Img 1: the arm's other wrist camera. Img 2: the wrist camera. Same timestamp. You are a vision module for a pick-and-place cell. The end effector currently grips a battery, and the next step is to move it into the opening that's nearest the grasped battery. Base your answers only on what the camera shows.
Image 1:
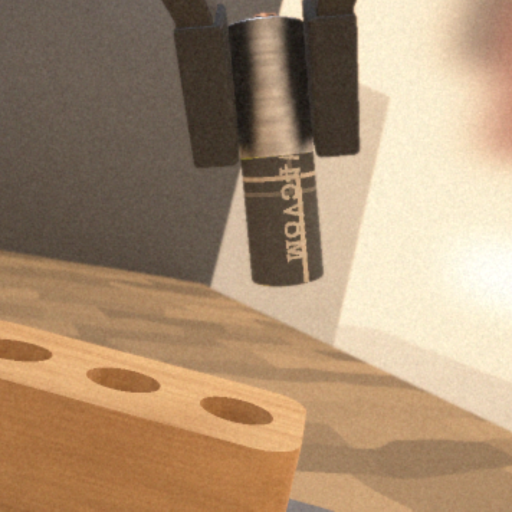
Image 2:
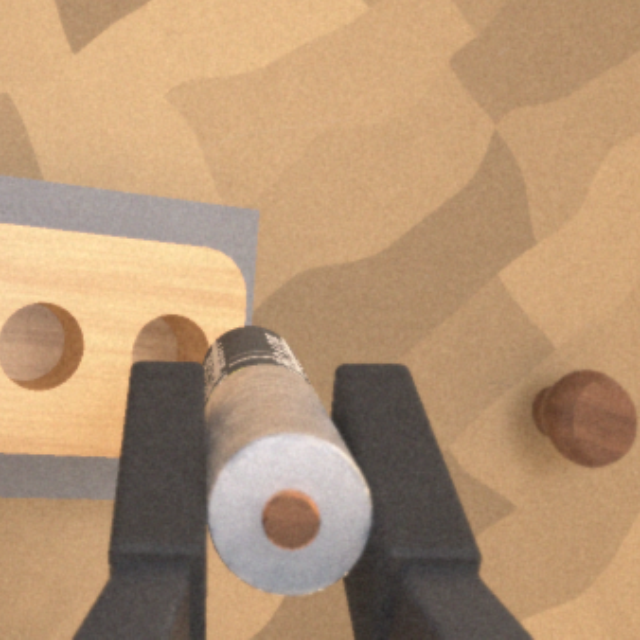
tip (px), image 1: (287, 278)
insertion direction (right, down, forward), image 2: [-0.31, 0.14, 0.94]
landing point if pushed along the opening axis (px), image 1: (254, 416)
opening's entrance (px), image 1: (236, 410)
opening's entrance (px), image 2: (171, 356)
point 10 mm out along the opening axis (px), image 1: (249, 359)
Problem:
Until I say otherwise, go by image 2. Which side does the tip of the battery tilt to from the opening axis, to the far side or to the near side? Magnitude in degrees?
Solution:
far side, 17°
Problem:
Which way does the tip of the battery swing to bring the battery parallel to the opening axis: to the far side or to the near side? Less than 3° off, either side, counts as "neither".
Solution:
near side
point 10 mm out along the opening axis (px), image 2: (189, 359)
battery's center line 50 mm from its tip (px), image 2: (290, 516)
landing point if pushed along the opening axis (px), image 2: (190, 361)
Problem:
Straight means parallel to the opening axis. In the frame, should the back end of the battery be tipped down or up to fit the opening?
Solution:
up
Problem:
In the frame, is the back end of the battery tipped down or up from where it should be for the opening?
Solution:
down
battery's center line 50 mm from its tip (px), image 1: (265, 22)
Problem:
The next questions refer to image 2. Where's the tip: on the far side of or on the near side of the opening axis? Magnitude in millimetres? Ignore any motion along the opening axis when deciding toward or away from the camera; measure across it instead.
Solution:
far side, 3.8 mm
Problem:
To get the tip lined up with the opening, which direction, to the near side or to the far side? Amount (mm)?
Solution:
near side, 3.8 mm
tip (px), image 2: (249, 373)
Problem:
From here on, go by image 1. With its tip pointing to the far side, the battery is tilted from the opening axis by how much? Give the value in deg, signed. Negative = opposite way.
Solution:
10
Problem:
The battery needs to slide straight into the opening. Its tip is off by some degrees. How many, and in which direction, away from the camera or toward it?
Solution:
10 degrees, away from the camera.
